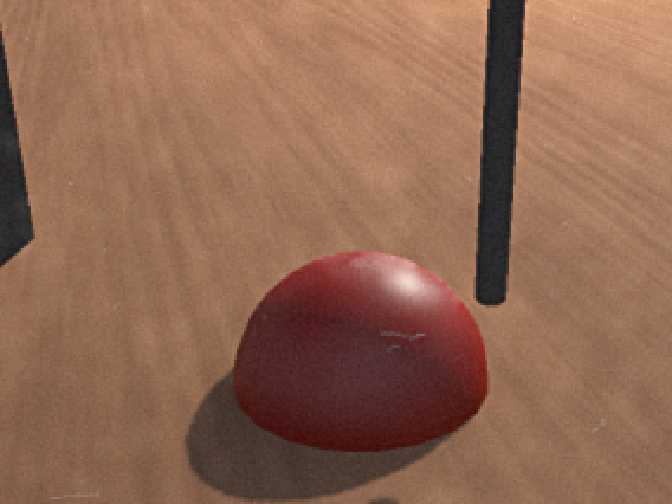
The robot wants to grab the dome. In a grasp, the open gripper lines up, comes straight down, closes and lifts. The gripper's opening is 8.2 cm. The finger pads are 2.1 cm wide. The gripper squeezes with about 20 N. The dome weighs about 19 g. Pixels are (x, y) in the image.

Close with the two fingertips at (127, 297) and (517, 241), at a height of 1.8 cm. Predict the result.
It slips out of the fingers as they lift.
